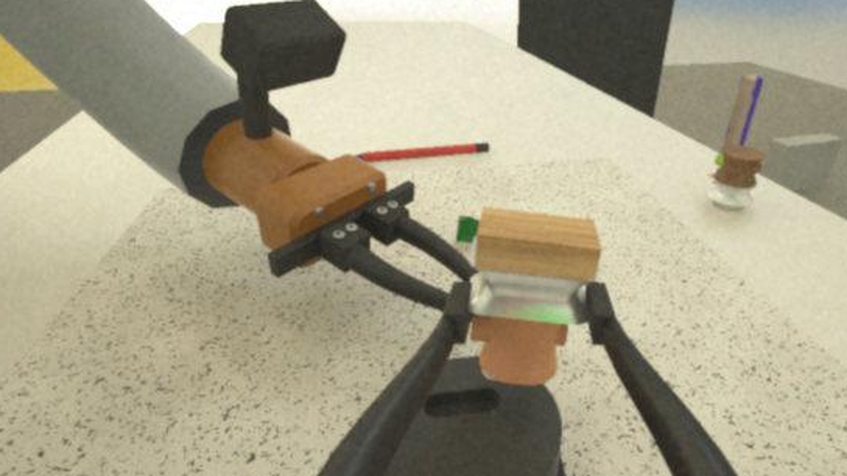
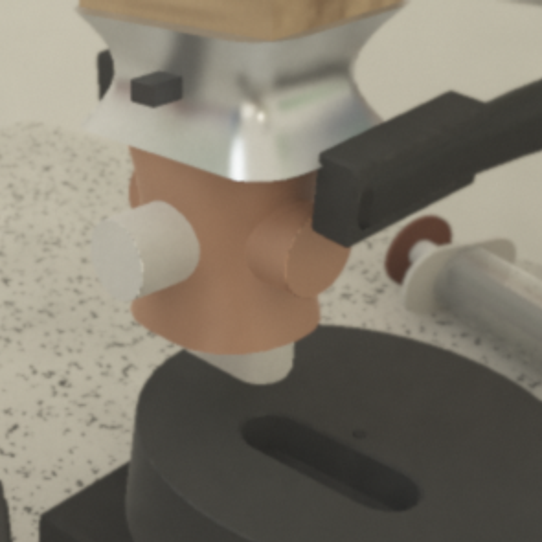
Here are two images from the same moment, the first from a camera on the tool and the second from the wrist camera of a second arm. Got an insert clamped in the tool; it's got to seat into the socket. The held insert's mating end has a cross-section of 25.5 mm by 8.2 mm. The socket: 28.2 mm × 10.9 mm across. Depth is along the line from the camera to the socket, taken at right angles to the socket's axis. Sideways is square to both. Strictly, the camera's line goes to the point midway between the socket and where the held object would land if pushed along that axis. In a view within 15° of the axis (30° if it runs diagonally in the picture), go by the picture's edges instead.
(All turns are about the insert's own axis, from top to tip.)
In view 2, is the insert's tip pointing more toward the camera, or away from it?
away
